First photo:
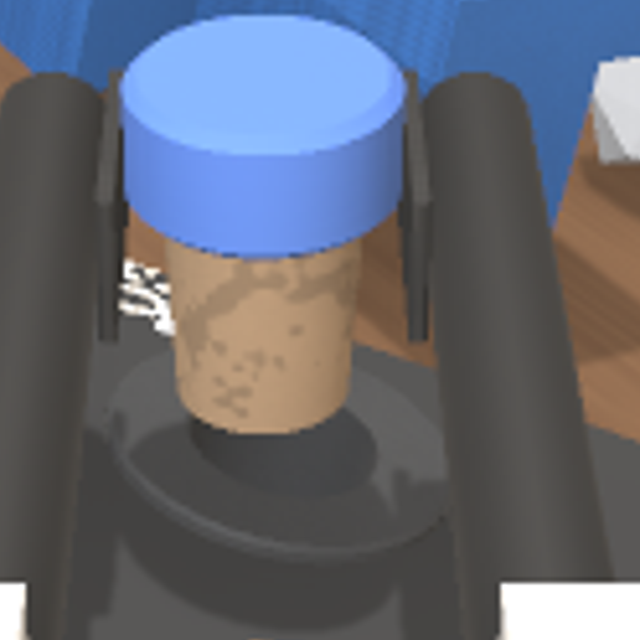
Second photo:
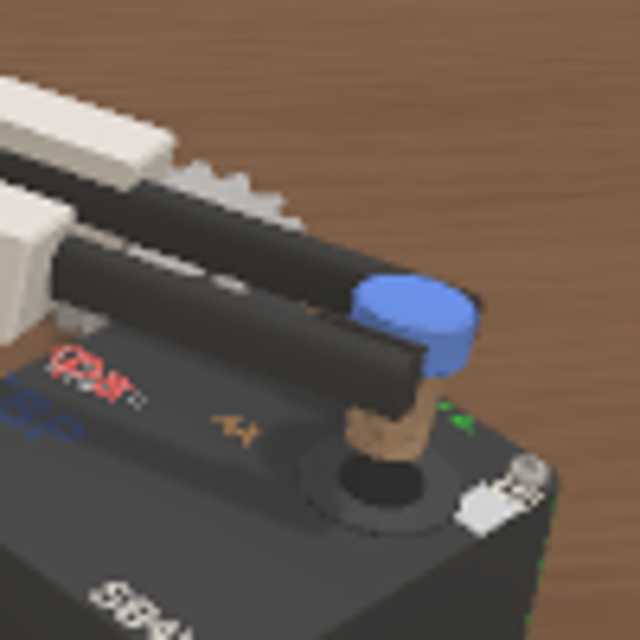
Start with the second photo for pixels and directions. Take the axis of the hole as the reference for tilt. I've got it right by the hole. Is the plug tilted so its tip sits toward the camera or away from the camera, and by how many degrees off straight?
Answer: Tip toward the camera, 12°
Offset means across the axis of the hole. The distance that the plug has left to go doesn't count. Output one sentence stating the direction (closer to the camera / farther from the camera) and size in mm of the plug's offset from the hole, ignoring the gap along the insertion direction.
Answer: The plug is 3.0 mm farther from the camera.
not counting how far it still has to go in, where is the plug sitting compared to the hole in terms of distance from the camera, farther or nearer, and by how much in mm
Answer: farther, 3.0 mm
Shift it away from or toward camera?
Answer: Toward
